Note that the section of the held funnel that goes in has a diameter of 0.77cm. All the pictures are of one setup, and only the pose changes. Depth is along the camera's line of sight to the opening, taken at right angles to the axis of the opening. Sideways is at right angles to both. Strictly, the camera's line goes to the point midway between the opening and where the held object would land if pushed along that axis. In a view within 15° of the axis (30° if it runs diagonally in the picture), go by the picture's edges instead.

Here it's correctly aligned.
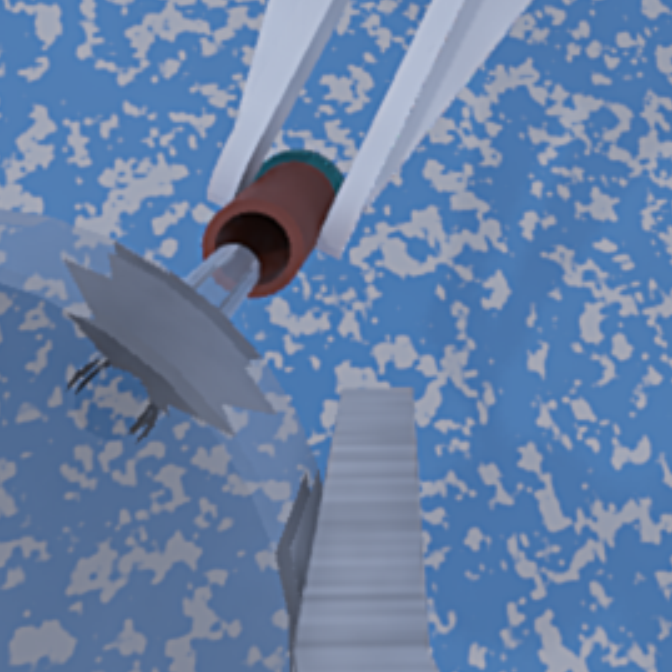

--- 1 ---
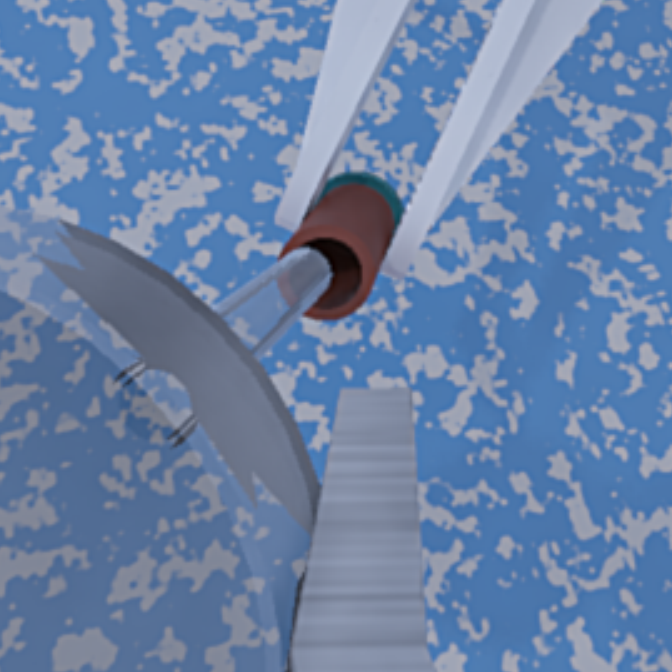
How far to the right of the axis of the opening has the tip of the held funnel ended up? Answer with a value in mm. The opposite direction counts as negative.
-2.1
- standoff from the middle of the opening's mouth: 15.3 mm

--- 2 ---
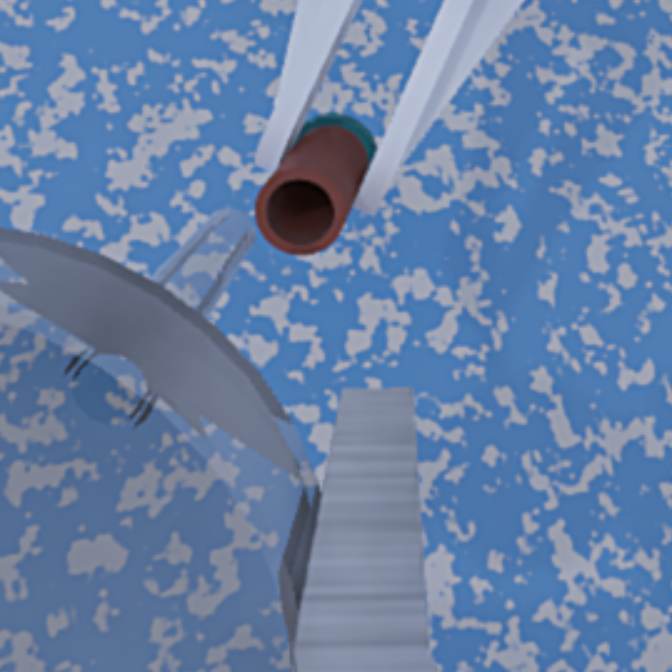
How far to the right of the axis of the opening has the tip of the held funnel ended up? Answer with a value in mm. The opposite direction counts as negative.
-3.7
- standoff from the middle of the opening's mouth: 29.1 mm

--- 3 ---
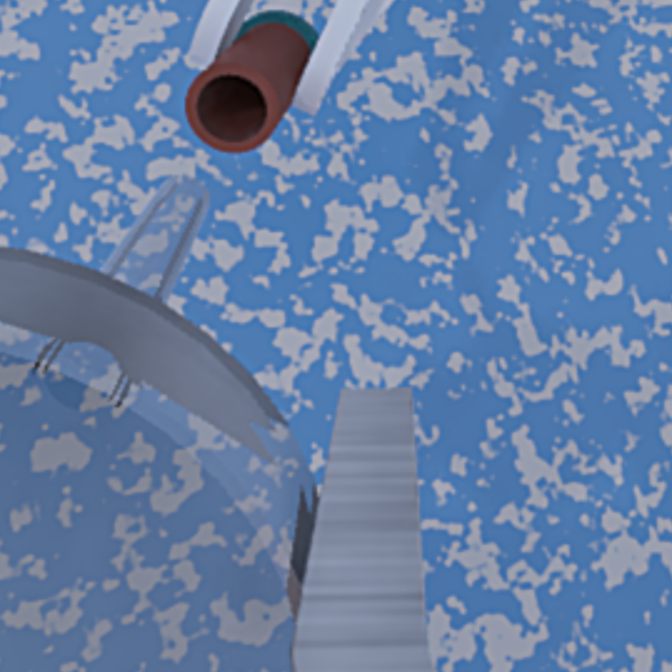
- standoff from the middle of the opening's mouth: 28.1 mm

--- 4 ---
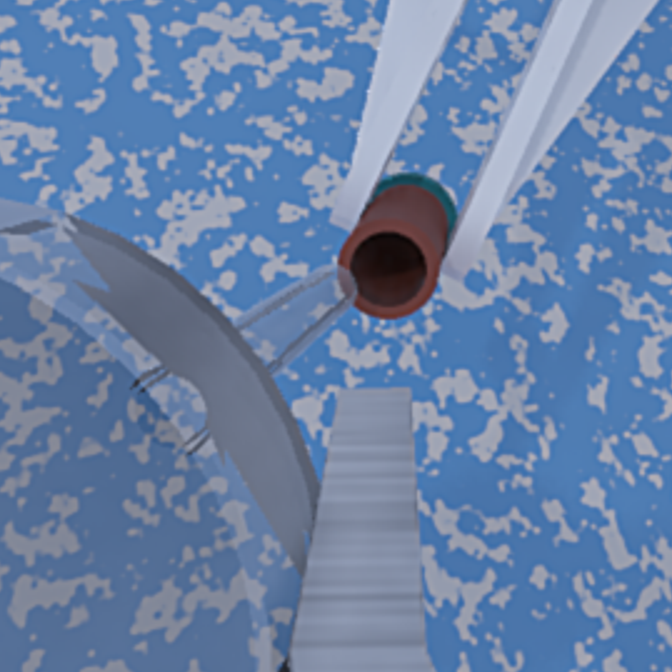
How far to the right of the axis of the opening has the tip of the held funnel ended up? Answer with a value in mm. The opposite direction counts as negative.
-5.9
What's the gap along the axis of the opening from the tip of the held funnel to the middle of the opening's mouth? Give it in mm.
Hard to tell from nearly end-on: about 4 to 20 mm. A look from the side would settle it.

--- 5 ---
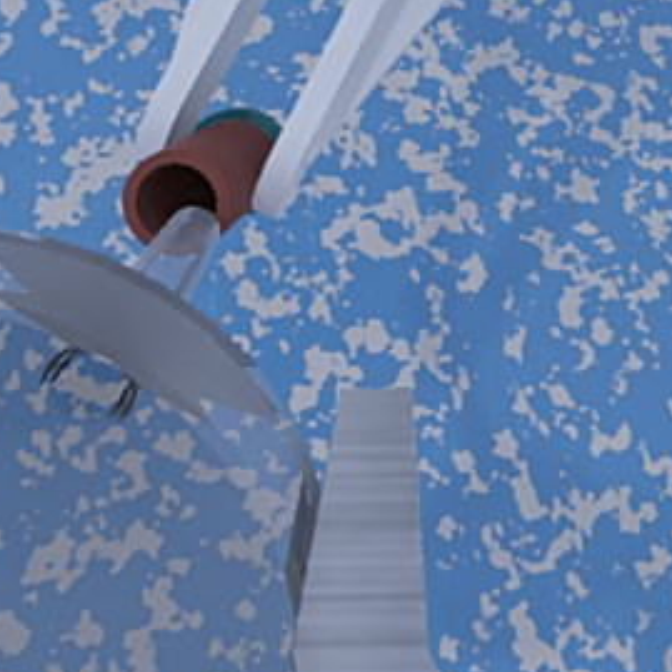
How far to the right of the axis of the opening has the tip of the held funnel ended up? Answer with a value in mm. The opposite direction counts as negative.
2.7
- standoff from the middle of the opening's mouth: 2.6 mm

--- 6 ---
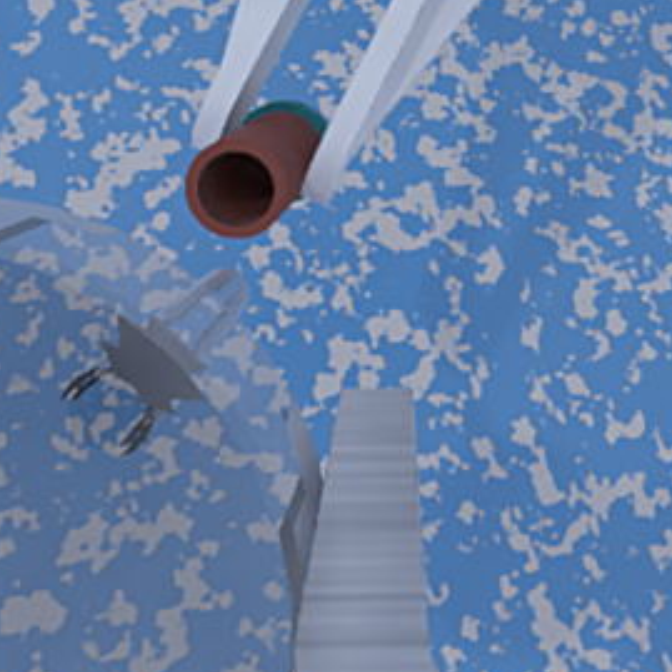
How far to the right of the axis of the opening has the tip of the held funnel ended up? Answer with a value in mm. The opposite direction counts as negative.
0.7
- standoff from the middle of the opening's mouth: 11.3 mm

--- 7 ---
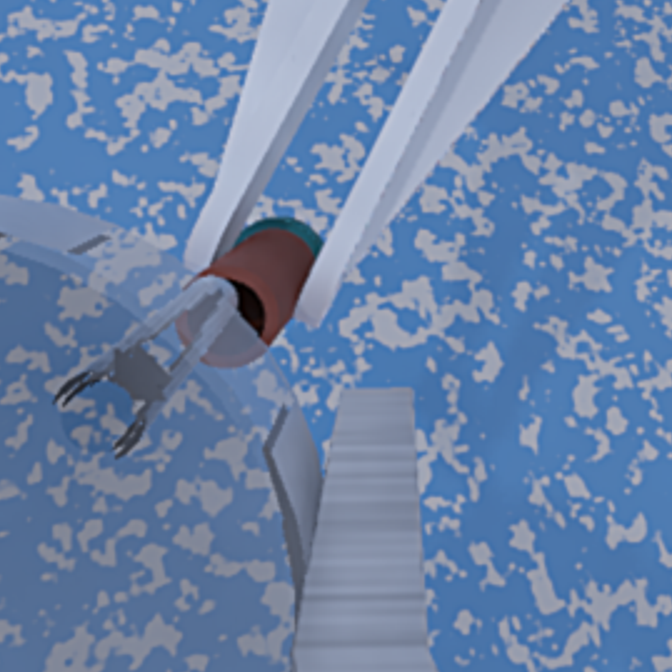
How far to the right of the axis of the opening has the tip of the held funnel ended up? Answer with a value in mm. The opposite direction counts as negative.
-0.2
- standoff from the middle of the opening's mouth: 7.2 mm
